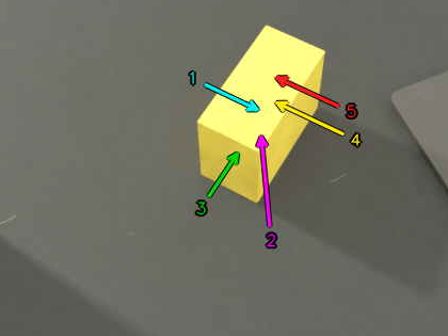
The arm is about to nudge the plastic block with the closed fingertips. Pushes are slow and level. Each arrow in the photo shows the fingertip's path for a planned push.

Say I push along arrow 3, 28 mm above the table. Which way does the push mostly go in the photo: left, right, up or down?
up

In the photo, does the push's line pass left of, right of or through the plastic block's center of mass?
Through it

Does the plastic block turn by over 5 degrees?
No.
